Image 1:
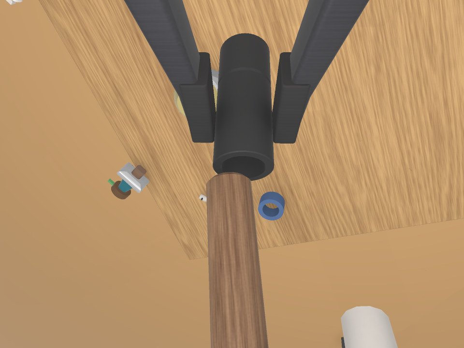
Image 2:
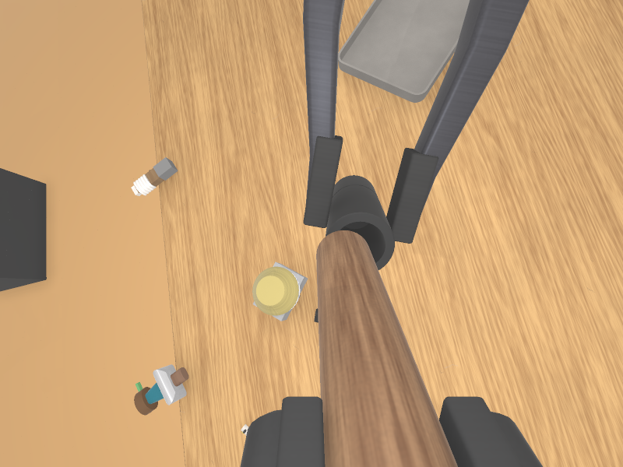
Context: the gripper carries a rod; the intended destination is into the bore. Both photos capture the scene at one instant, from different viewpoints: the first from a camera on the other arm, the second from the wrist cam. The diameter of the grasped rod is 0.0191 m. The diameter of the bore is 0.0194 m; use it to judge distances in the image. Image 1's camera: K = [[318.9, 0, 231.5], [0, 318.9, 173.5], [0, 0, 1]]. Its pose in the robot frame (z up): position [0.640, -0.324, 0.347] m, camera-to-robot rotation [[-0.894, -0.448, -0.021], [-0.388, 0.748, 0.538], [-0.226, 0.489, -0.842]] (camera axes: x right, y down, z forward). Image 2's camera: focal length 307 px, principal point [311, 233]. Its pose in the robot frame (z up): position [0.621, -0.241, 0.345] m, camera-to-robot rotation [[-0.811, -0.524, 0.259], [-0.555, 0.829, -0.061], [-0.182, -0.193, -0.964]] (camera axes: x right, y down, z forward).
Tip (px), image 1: [228, 180]
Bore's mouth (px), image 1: [243, 167]
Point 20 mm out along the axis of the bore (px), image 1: [242, 211]
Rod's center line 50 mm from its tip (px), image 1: [236, 306]
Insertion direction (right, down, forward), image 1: [0.03, -0.88, 0.47]
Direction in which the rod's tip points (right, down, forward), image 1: [-0.06, -0.88, 0.47]
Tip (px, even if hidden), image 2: [342, 252]
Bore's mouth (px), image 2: [359, 245]
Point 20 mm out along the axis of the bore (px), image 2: [362, 271]
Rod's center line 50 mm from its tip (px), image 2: [364, 356]
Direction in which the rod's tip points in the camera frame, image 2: [0.00, -0.39, 0.92]
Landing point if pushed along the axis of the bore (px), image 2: [342, 246]
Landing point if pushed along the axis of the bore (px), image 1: [228, 169]
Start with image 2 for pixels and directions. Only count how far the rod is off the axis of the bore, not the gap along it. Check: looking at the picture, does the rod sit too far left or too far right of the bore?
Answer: Too far left
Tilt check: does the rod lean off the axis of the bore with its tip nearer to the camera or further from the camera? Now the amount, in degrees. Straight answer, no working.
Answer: Nearer, 1.4°
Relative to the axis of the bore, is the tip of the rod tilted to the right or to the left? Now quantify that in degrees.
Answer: Left, 5.1°
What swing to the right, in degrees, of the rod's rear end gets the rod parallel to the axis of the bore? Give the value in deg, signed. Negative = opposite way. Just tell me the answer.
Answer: -5.1
